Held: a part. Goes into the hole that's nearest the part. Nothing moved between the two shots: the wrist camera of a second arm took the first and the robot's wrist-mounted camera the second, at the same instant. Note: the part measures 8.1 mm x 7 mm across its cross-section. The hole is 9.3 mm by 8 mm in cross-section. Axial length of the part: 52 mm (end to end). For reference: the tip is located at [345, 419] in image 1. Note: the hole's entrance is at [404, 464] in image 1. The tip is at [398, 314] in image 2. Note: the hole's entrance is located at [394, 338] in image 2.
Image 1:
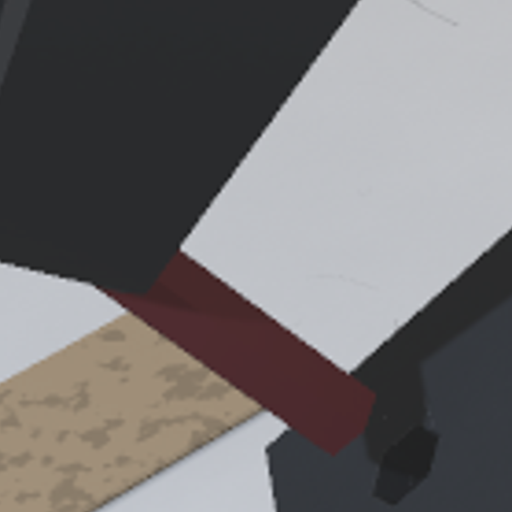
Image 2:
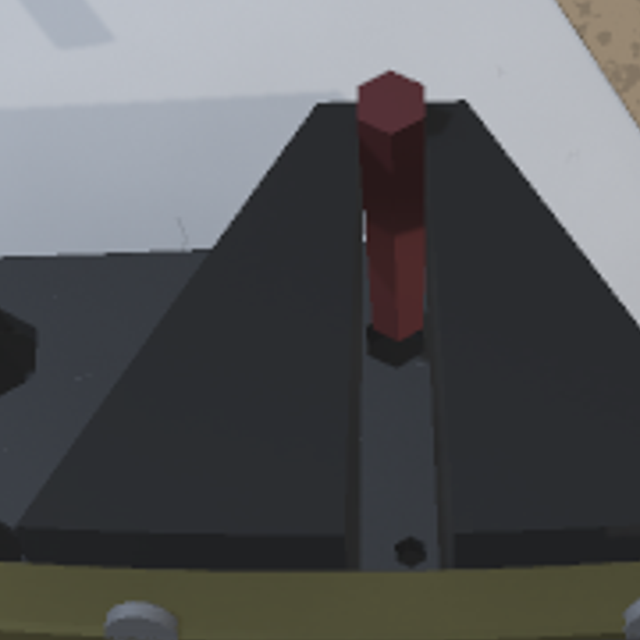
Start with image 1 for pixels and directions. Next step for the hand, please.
Turn the part 3 deg anticlockwise, as seen from its back end. Then push it straight in.
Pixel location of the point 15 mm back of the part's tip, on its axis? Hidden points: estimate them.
[231, 336]
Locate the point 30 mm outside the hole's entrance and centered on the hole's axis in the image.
[173, 300]
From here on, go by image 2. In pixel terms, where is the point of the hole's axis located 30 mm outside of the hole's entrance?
[393, 237]
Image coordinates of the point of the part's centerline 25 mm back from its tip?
[394, 228]
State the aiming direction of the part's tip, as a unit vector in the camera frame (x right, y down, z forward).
[0.00, 0.58, 0.81]
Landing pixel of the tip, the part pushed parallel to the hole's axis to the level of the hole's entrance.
[398, 338]
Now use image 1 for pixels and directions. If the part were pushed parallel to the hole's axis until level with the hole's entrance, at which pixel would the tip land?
[404, 461]
